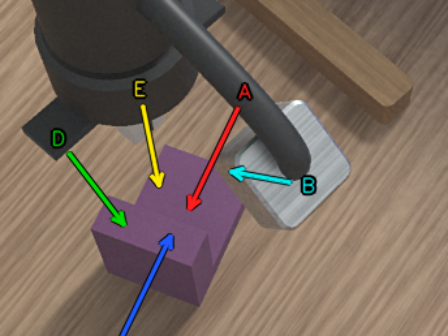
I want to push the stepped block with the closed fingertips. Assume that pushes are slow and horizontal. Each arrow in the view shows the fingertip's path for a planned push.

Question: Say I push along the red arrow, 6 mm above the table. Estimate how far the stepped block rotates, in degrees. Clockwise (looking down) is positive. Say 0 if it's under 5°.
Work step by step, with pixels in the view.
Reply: The push goes from (237, 108) to (189, 208).
In the view, it goes mostly down.
The center of mass is at (168, 235). Projected to the push's height, it's at (171, 246).
The push's line passes through the center of mass.
Pushing down, through the center of mass, slides it with almost no turn.
Answer: 0
